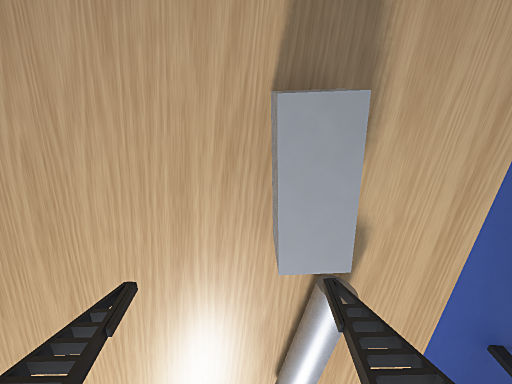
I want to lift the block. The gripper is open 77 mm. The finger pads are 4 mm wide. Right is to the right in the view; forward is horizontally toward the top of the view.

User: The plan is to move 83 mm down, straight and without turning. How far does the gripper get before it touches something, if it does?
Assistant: About 64 mm
